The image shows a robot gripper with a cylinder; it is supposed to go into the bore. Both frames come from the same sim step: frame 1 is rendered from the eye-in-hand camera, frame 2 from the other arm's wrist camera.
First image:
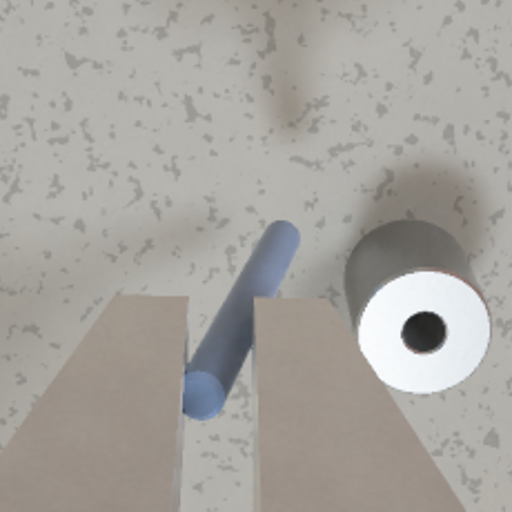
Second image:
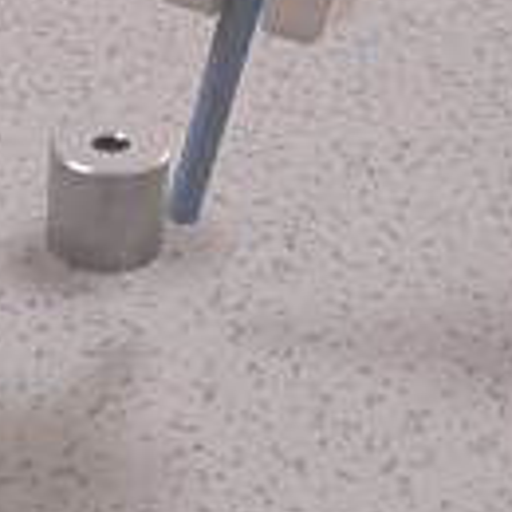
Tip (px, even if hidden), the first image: [282, 237]
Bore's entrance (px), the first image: [424, 333]
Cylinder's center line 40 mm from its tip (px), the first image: [212, 370]
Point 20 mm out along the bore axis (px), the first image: [453, 420]
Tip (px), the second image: [180, 216]
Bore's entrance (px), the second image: [110, 142]
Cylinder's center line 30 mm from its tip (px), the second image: [240, 10]
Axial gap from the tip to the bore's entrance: 1 mm
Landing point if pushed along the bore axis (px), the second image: [180, 219]
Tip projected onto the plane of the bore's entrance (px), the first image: [282, 235]
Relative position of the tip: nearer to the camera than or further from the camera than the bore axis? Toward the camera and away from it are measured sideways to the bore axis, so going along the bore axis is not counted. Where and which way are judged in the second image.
Nearer
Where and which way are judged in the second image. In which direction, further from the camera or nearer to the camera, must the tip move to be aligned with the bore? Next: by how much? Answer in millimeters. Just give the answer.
Further, 18 mm
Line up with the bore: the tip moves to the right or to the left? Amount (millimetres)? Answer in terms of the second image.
Left, 9 mm
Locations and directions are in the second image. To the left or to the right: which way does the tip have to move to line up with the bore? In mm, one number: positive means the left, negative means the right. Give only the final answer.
+9
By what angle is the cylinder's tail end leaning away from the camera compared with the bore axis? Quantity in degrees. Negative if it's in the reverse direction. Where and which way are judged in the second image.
-10
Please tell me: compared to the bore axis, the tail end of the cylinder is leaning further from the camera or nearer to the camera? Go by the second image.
Nearer
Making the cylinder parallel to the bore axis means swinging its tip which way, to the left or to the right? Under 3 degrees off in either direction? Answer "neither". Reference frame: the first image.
Left
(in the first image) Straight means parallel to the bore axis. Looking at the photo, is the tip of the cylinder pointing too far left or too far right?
It's pointing too far right.
